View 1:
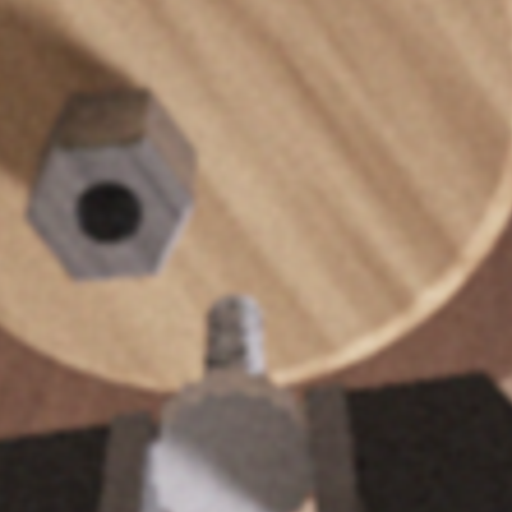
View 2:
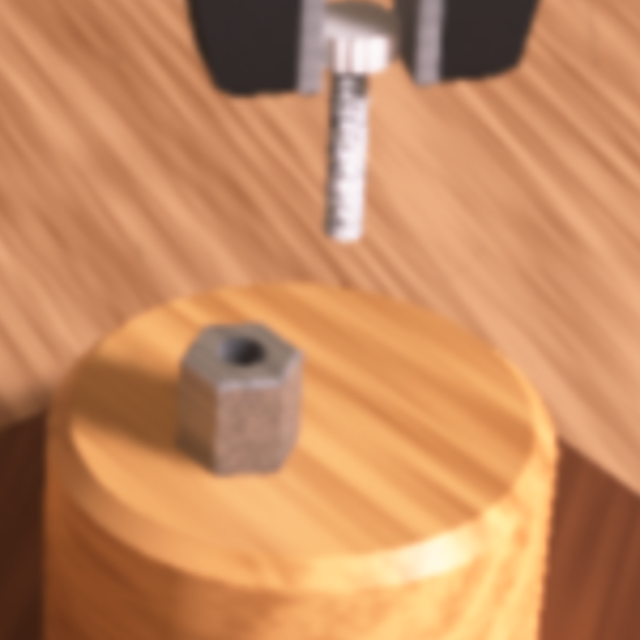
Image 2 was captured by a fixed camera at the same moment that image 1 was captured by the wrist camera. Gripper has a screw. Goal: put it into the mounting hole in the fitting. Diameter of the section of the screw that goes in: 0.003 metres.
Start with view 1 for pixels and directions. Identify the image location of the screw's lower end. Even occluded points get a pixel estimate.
[233, 319]
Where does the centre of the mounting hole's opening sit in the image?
[108, 213]
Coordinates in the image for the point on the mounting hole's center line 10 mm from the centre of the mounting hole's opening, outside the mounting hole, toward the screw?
[98, 285]
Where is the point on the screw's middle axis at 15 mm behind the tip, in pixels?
[233, 441]
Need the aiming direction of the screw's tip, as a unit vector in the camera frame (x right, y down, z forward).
[-0.01, -0.23, 0.97]
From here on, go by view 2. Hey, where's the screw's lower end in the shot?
[341, 231]
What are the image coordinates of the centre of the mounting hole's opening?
[242, 351]
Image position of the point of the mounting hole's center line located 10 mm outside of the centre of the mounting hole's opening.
[247, 244]
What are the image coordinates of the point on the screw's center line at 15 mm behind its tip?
[351, 53]
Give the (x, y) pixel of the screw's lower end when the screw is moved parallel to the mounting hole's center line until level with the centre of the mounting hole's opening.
[333, 359]
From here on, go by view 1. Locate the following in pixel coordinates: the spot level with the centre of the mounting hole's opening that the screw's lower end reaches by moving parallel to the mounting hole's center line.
[233, 231]
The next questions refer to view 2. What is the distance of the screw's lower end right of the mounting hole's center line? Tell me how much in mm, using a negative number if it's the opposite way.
7.1
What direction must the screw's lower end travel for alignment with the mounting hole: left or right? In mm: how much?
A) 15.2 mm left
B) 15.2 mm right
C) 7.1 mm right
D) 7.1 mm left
D
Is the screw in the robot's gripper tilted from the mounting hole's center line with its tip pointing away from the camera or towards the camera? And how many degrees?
Towards, 4°
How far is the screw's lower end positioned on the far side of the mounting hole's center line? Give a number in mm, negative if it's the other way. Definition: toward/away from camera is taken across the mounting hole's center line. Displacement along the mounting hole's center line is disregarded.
-0.3
